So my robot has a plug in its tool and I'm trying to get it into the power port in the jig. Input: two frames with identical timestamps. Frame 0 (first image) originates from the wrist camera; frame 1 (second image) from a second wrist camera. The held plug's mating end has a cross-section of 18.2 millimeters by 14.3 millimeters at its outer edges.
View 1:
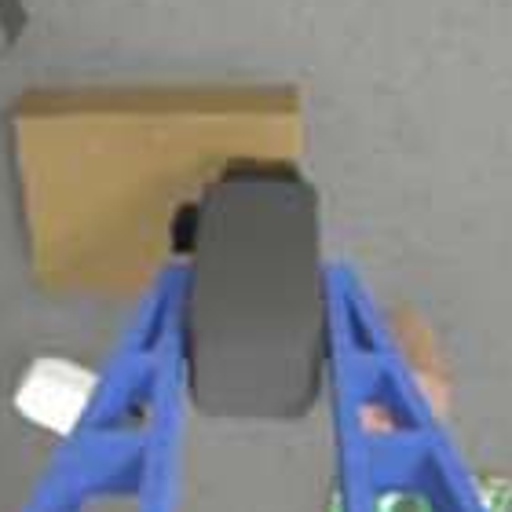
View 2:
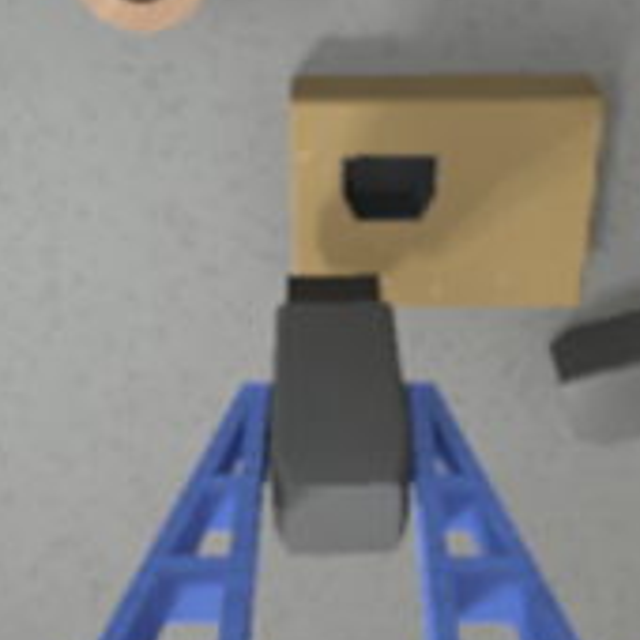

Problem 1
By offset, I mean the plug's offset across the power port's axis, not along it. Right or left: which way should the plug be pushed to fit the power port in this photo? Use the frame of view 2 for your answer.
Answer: It should be pushed to the right.

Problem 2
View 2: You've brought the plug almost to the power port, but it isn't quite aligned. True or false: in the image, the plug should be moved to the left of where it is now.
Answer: False

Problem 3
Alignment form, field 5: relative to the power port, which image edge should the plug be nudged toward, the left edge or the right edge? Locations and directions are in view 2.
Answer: Right edge

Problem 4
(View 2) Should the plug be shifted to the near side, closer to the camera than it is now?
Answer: Yes

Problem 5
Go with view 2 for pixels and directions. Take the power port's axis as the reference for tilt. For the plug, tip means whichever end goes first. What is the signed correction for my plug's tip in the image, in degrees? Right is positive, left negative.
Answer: 2°

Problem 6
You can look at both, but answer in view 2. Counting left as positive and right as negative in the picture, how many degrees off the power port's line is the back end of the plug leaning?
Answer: -2°

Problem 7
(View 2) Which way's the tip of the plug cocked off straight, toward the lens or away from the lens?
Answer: Toward

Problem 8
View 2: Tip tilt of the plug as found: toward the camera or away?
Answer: As found, the tip is tilted 2° toward the camera.
